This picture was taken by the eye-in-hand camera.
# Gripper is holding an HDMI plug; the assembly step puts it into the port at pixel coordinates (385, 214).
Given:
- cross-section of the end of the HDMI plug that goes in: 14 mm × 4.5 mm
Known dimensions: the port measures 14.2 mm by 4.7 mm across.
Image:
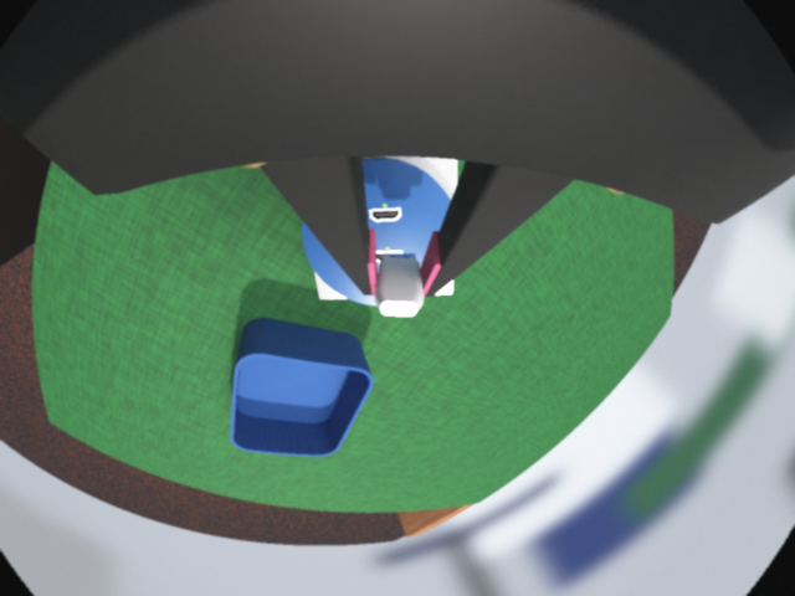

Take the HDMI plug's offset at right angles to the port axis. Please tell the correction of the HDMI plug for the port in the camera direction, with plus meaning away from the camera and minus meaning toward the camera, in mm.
-11.5 mm

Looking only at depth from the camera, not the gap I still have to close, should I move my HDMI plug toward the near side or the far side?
Toward the near side.

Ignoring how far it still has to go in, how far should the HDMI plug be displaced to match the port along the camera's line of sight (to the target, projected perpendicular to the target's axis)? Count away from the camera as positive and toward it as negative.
-11.5 mm

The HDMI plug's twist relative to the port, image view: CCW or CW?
CW

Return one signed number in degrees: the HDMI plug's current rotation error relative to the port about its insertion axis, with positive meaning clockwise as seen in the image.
4

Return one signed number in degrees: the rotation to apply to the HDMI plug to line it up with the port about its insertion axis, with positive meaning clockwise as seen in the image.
-4

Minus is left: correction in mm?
-7.1 mm

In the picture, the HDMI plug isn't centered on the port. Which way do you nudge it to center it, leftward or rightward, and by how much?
Leftward, 7.1 mm

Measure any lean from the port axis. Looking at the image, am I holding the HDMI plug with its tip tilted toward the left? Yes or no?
No

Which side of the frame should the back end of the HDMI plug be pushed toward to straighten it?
Right

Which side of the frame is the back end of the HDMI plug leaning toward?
Left
